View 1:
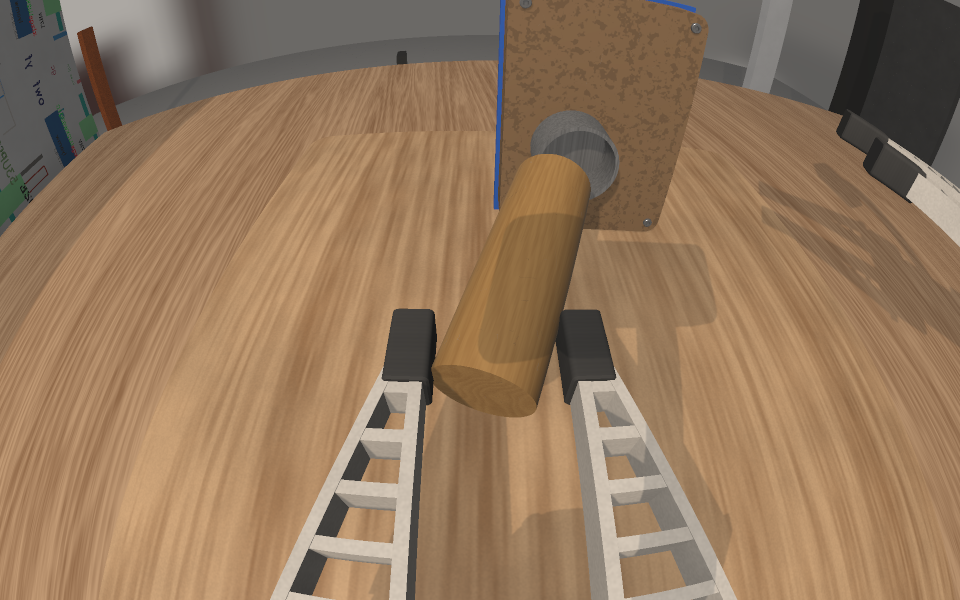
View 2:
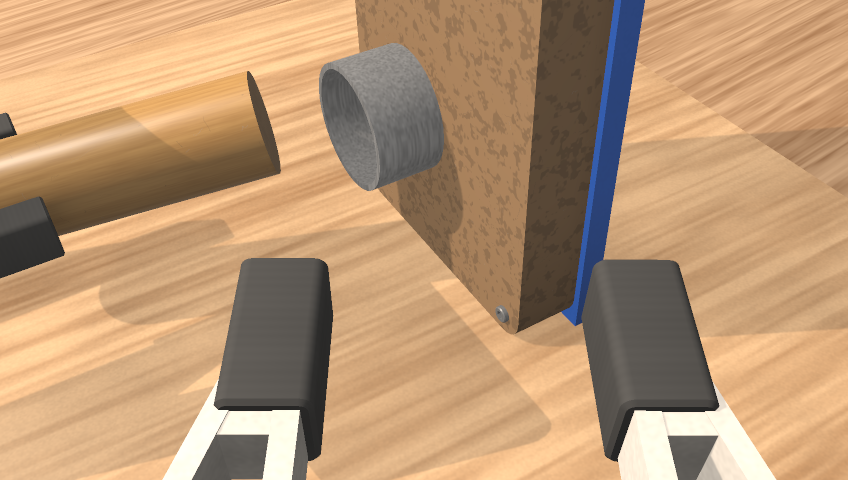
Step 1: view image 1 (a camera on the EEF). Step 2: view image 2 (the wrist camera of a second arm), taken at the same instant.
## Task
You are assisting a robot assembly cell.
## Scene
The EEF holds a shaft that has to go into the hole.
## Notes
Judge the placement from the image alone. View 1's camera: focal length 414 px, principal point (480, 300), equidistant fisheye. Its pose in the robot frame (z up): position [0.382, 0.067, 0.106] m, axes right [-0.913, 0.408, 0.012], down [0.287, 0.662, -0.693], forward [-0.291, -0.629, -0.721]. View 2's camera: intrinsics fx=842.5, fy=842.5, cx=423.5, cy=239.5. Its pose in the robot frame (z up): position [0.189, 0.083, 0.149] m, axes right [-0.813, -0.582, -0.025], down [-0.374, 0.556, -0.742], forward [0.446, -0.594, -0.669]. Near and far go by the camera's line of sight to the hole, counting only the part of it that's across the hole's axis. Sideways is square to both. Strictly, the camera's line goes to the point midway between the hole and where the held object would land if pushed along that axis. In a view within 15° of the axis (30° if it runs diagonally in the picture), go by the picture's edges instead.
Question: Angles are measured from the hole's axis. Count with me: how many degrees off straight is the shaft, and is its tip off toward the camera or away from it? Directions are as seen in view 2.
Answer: 21 degrees, toward the camera.
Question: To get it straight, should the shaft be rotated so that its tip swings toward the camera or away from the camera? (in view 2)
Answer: Away from the camera
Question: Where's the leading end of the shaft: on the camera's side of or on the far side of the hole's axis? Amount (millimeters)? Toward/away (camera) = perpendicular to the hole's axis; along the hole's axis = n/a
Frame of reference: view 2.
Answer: Far side, 9 mm
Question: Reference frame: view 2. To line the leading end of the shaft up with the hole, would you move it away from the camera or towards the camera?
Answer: Towards
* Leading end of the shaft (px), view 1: (552, 185)
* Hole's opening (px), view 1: (577, 166)
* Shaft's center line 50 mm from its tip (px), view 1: (509, 315)
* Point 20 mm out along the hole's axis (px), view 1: (590, 196)
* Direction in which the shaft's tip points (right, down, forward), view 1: [0.31, -0.78, 0.53]
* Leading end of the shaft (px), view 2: (264, 122)
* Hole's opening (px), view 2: (348, 128)
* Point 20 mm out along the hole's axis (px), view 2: (266, 156)
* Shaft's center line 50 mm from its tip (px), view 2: (51, 182)
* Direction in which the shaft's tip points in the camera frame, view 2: [0.96, -0.27, 0.03]
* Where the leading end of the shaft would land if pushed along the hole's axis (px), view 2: (325, 102)
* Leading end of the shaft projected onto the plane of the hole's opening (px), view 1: (546, 163)
